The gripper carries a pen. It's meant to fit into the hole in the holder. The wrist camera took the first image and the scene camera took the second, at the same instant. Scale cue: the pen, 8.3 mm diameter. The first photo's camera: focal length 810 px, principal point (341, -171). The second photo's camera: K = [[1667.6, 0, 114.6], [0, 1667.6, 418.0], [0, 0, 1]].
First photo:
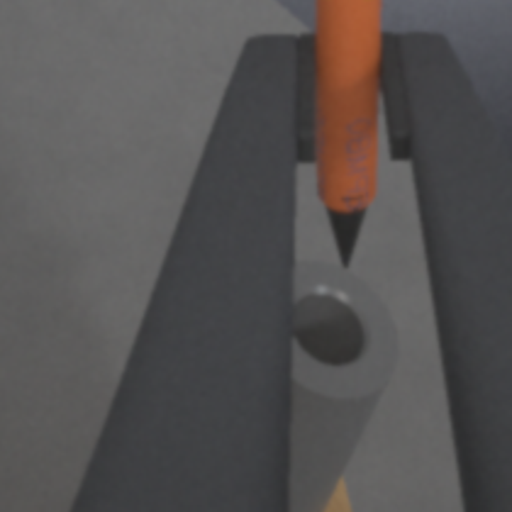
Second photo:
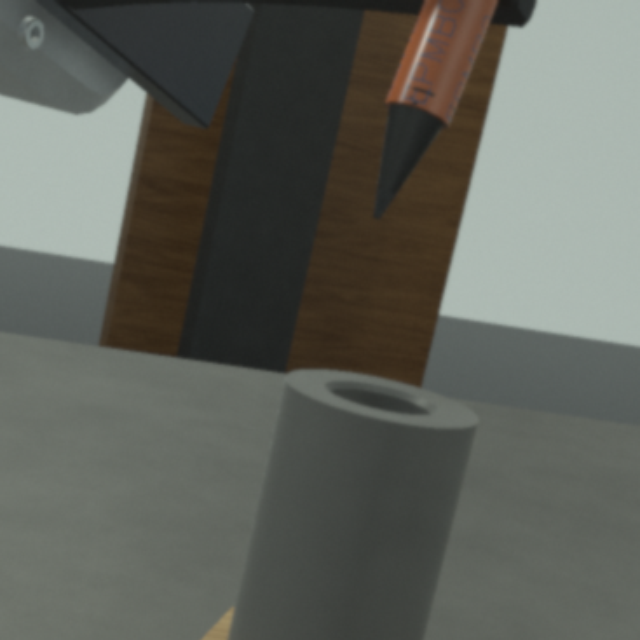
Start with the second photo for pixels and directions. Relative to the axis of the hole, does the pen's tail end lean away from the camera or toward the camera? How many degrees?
away, 17°

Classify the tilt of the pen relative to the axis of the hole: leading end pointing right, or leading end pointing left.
left

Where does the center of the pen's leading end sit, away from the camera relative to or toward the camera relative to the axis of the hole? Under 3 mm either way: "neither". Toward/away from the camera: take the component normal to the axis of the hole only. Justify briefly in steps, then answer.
The second photo: leading end at (376, 217), hole at (381, 397)
The first photo: leading end at (345, 266), hole at (329, 324)
Let g be the gap along the axis, d the offset away from the second photo's camera, and s the offset to the right in the second photo
s ≈ -5.5 mm
In the second photo it looks 21.3 mm out along the axis: 0.98 g + 0.2 d = 21.3
In the first photo it looks -1.3 mm across the axis (right is positive): -0.69 d - 0.73 s = -1.3
Solving: g = 20.2 mm, d = 7.7 mm
Answer: away
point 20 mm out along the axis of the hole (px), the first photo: (372, 230)
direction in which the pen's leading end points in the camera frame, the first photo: [-0.01, 0.95, 0.31]
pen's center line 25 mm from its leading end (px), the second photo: (450, 29)
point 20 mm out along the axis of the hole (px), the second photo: (419, 235)
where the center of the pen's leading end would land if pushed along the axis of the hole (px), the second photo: (340, 375)
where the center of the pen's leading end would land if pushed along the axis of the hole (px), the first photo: (300, 366)
